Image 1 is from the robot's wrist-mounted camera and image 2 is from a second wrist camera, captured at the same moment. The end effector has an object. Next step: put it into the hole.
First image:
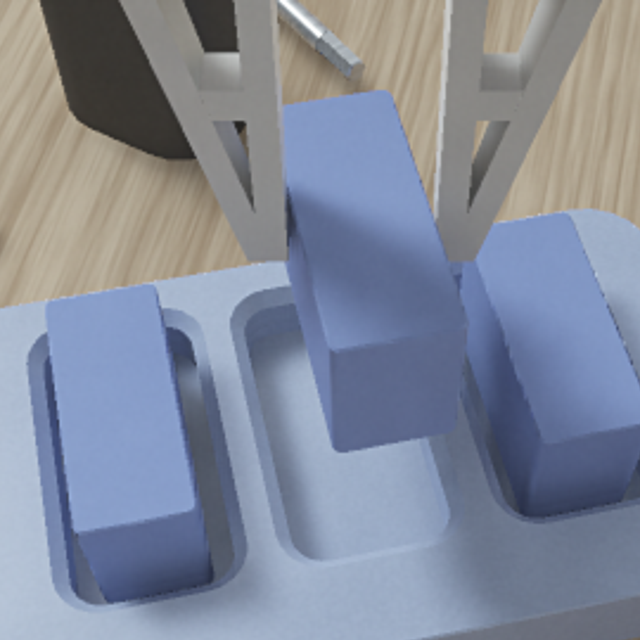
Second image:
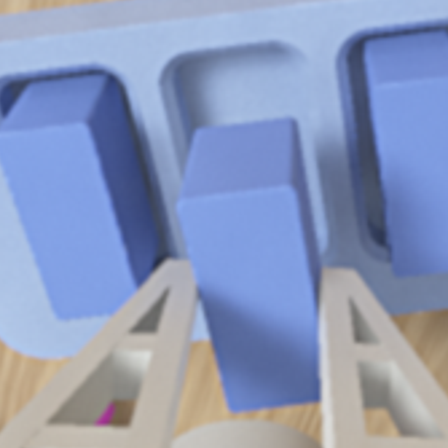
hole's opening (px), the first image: (342, 410)
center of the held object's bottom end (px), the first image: (362, 324)
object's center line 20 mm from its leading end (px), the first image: (362, 214)
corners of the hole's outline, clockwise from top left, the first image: (238, 304), (382, 279), (457, 528), (296, 560)
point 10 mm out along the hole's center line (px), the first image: (341, 368)
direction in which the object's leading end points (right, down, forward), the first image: [0.00, 0.46, 0.89]
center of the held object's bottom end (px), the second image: (265, 226)
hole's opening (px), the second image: (253, 170)
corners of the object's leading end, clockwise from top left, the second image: (193, 128), (296, 114), (329, 312), (238, 323)
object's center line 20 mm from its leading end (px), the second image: (259, 306)
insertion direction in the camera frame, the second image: [-0.06, -0.45, 0.89]
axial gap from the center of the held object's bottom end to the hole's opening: 19 mm
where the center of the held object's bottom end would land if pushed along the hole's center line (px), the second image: (269, 168)
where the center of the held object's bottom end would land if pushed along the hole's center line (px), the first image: (361, 406)
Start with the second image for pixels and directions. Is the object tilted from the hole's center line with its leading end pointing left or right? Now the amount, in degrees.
0°
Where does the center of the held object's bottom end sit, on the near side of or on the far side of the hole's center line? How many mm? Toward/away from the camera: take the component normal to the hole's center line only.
near side, 1 mm
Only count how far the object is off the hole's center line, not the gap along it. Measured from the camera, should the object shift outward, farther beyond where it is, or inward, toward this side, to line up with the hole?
Outward
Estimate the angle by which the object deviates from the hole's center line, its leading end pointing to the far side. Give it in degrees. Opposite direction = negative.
0
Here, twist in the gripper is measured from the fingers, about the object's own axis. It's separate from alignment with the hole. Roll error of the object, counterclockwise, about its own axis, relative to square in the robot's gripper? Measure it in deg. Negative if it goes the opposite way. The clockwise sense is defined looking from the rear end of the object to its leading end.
13
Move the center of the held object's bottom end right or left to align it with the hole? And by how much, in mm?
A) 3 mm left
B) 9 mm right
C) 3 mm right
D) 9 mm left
A
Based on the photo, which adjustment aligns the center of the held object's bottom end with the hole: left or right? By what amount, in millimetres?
left, 3 mm
